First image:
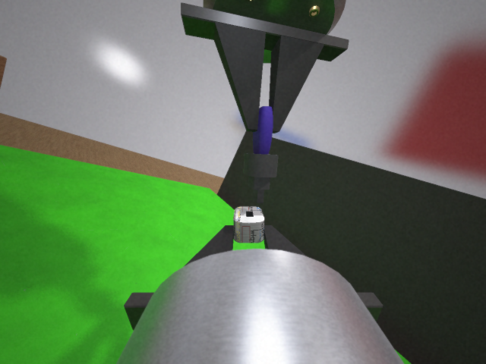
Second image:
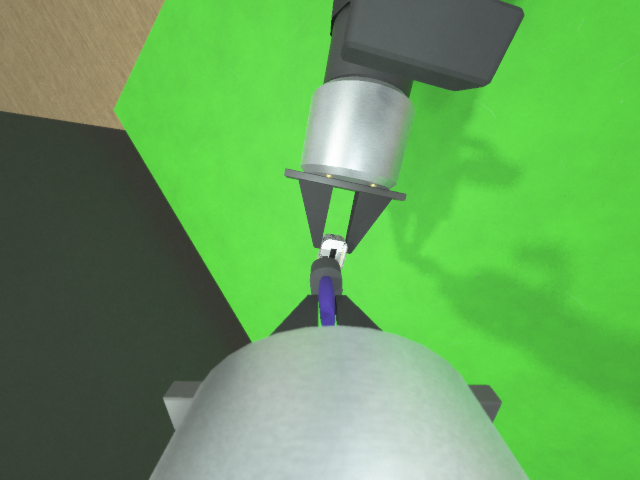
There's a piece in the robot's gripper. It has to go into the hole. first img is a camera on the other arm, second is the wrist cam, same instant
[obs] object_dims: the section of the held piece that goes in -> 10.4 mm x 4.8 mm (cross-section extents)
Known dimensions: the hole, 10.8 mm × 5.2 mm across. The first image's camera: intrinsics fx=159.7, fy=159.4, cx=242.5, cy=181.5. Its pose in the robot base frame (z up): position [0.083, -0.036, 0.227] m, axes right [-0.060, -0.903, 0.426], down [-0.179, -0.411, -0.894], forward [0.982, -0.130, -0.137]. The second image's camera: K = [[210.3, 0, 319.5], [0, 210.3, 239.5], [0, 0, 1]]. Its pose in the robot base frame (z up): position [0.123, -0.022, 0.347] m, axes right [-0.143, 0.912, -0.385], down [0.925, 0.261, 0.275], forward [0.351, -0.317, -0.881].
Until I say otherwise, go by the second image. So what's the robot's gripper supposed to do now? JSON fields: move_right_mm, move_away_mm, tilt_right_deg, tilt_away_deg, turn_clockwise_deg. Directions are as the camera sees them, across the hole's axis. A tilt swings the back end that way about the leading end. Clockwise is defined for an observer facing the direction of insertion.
{"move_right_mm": 6.8, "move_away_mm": -1.0, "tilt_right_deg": 3, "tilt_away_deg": 1, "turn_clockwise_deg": 16}

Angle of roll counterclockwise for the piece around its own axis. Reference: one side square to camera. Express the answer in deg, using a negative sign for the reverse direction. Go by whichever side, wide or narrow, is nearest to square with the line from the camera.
1
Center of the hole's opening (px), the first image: [249, 213]
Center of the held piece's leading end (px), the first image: [257, 201]
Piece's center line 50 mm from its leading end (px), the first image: [262, 131]
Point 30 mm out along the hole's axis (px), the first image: [249, 173]
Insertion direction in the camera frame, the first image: [0.00, 0.98, 0.18]
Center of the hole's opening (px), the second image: [332, 254]
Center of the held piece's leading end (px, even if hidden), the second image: [325, 261]
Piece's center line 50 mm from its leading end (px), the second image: [326, 300]
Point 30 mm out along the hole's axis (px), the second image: [336, 272]
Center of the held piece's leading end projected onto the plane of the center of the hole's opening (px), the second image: [324, 257]
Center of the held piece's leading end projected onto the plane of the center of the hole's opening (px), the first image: [257, 212]
